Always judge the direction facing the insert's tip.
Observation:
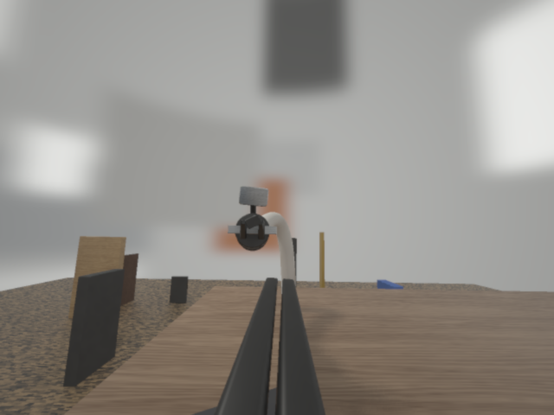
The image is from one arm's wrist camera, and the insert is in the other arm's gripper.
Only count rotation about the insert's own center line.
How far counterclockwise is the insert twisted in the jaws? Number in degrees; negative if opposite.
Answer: 27
